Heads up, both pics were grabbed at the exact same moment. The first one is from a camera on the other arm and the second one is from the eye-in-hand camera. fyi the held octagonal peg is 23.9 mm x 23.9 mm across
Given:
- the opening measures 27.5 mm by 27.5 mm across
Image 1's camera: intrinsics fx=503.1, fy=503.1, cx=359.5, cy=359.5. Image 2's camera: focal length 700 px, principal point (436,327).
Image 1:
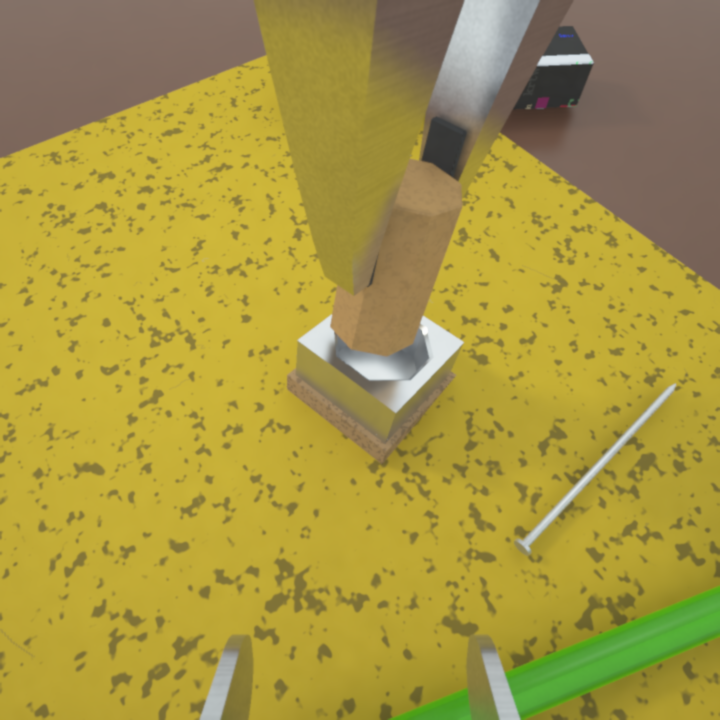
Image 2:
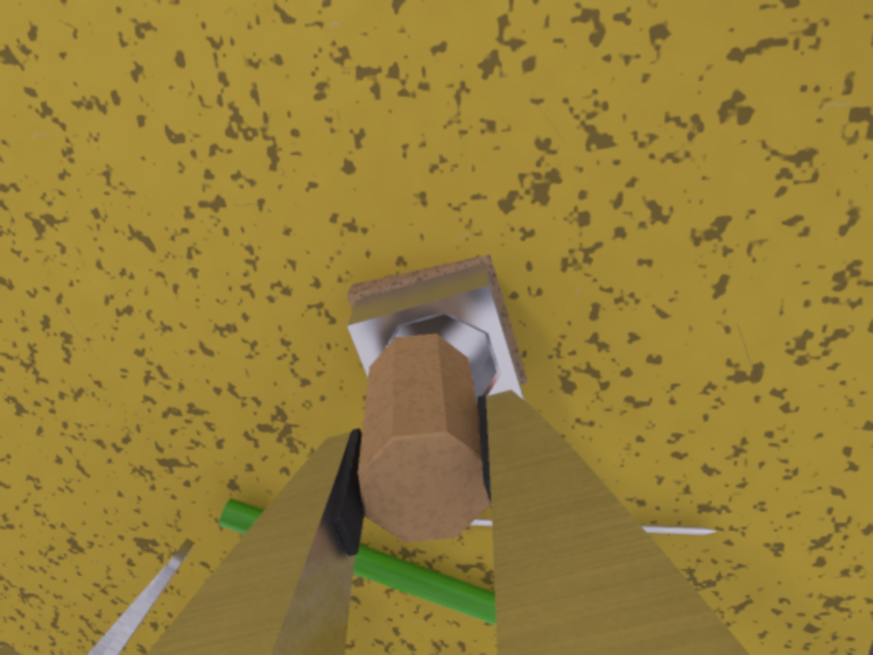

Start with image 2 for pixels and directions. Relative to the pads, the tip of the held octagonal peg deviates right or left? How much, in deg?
3° left
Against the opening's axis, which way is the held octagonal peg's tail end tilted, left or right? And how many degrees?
3° right
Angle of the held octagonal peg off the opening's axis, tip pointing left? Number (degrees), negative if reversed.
3
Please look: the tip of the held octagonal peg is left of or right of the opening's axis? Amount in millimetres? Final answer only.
4.5 mm left
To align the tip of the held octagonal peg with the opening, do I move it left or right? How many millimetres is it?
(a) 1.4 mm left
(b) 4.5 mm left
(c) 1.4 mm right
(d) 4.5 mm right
d
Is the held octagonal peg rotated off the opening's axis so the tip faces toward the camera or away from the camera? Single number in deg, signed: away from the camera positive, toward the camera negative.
1
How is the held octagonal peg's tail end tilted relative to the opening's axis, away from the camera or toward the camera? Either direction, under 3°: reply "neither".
neither
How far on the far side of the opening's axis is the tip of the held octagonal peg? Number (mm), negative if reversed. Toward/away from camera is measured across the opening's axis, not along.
-1.2
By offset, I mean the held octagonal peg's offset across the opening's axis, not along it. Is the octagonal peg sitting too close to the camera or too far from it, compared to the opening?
Too close
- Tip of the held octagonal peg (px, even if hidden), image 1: (372,324)
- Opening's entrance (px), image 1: (383,341)
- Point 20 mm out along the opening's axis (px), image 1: (395,293)
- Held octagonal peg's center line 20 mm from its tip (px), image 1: (387,269)
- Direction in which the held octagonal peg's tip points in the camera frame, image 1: [-0.17, 0.66, 0.73]
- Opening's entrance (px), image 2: (439,369)
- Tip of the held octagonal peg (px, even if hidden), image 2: (420,379)
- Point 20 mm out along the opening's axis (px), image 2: (438,409)
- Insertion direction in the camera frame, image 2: [0.02, -0.42, 0.91]
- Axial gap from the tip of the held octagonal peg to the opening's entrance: 8.1 mm
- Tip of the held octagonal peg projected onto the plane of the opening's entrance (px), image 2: (421,363)
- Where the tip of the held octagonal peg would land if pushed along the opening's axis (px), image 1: (368,343)
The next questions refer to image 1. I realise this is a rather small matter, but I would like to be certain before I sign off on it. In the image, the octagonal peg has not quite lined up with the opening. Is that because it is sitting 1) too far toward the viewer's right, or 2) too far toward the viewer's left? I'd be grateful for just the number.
2
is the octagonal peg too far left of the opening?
yes
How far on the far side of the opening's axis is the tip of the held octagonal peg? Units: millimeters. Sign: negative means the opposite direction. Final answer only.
-2.1
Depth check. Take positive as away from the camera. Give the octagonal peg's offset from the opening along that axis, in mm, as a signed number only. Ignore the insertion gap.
-2.1
